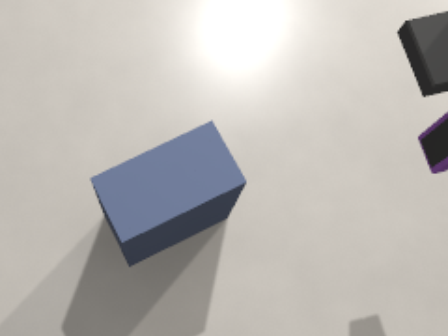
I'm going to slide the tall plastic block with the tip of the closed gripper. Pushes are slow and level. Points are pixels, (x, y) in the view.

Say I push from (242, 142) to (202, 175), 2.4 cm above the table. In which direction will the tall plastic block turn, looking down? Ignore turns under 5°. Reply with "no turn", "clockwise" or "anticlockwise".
no turn
